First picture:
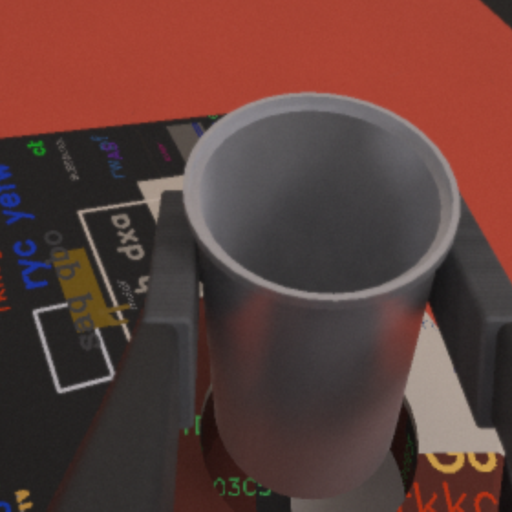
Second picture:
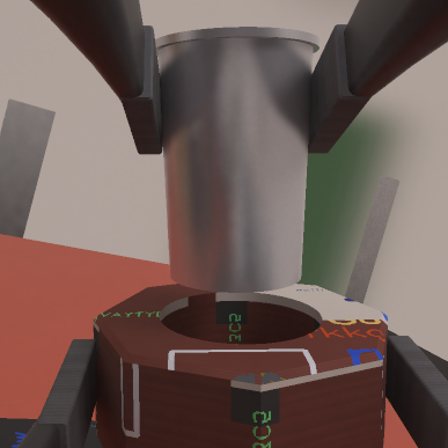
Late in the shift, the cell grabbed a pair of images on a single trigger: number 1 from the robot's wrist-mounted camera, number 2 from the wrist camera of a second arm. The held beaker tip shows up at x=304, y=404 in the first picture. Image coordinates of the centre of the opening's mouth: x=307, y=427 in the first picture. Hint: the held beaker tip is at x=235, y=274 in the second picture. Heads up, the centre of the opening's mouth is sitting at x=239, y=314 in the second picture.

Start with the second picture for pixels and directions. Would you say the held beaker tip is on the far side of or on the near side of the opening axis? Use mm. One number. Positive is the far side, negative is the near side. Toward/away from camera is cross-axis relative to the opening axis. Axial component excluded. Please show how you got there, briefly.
The second picture: leading end at x=235, y=274, opening at x=239, y=314
The first picture: leading end at x=304, y=404, opening at x=307, y=427
Let g be the gap along the axis, d the offset away from the second picture's camera, and s the offset to the right in the second picture
s ≈ -1.3 mm
In the second picture it looks 10.3 mm out along the axis: 0.95 g + 0.31 d = 10.3
In the first picture it looks 3.8 mm out along the axis: 0.5 g + 0.86 d + 0.07 s = 3.8
Solving: g = 11.6 mm, d = -2.2 mm
Answer: -2.2
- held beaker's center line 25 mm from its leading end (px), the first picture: x=309, y=323
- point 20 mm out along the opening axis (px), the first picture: x=312, y=367
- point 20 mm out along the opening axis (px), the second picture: x=239, y=241
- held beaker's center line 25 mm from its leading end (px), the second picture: x=234, y=180
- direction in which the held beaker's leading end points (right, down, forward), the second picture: [0.01, 0.99, 0.10]
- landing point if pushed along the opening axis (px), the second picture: x=235, y=316
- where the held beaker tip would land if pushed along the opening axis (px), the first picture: x=301, y=437
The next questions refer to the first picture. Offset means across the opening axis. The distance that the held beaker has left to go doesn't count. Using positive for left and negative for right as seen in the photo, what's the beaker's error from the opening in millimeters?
+1.1 mm
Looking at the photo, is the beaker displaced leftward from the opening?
Yes
